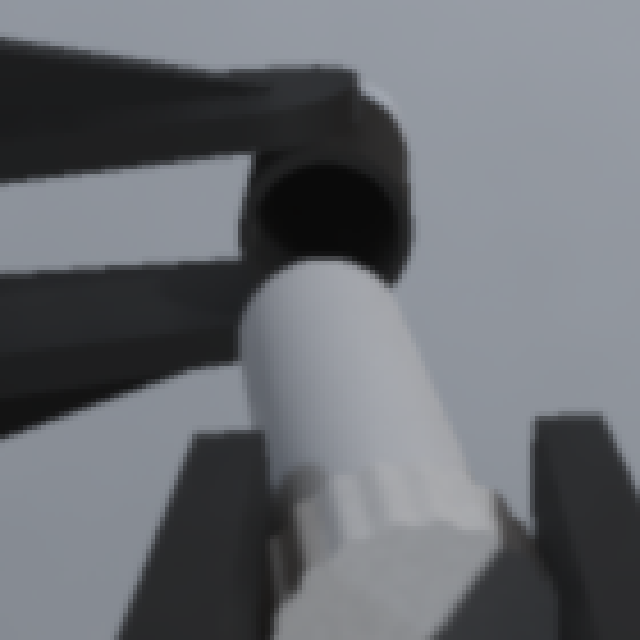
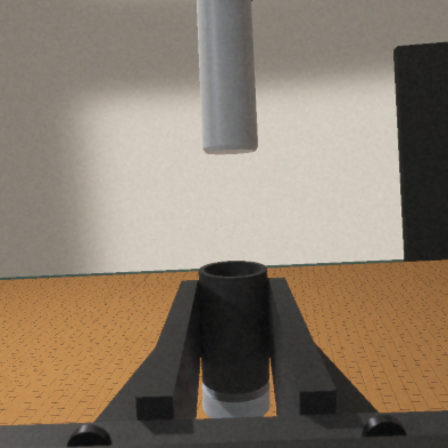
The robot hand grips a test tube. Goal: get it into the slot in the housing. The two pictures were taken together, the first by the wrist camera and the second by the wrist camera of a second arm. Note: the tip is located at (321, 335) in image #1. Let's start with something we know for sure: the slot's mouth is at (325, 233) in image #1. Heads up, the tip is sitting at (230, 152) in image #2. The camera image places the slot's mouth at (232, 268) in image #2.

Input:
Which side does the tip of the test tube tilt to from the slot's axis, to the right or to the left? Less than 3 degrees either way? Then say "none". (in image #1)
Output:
left
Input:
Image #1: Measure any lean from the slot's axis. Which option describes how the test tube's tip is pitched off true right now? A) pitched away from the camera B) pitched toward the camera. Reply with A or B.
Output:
A
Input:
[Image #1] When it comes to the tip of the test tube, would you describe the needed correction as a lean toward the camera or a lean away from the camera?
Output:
Toward
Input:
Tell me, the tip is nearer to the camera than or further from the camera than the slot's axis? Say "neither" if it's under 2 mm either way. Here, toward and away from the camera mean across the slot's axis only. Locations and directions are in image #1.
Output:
neither
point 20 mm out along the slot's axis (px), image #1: (320, 305)
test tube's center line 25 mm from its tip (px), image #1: (355, 452)
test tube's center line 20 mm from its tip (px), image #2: (226, 65)
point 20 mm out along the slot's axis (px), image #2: (230, 181)
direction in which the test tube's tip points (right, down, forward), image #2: [0.05, 1.00, -0.06]
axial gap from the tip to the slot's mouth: 26.7 mm
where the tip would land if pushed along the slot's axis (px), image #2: (233, 268)
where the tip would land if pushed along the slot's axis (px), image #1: (328, 235)
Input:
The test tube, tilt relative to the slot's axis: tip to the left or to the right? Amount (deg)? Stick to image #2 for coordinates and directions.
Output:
right, 1 degree
